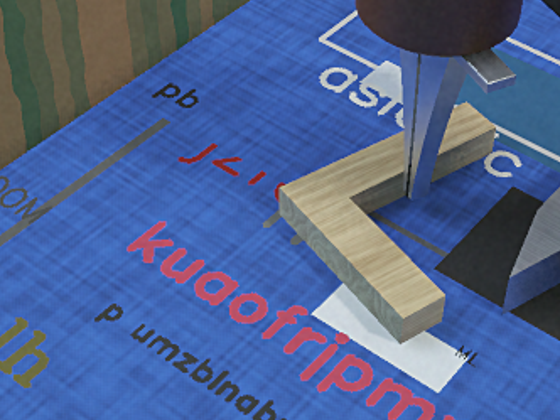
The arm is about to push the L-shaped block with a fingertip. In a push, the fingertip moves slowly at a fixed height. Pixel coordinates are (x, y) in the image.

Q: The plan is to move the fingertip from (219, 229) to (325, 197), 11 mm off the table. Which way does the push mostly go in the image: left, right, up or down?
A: right

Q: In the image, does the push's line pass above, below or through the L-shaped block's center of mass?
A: Above it

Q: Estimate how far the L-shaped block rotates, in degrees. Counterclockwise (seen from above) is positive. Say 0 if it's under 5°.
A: -12
